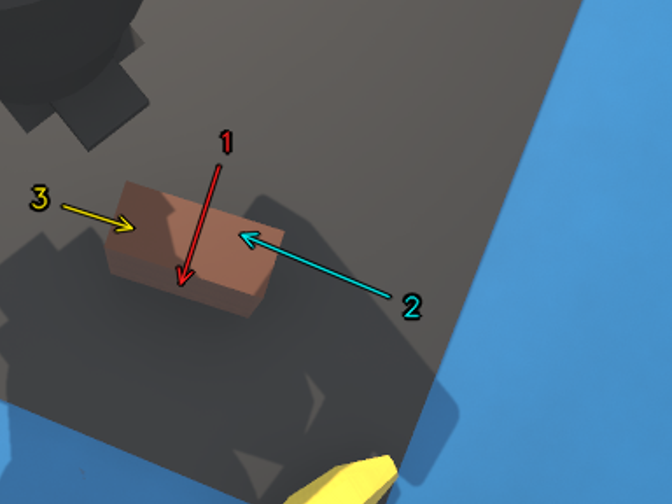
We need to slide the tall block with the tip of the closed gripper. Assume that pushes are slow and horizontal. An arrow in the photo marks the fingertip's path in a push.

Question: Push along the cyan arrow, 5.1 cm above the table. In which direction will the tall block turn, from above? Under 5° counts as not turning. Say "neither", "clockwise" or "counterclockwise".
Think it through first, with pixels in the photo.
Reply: The push goes from [389, 297] to [242, 235].
In the photo, it goes mostly left.
The center of mass is at [191, 254]. Projected to the push's height, it's at [192, 246].
The push's line passes above the center of mass.
Pushing left, above the center of mass, turns it counterclockwise.
Answer: counterclockwise
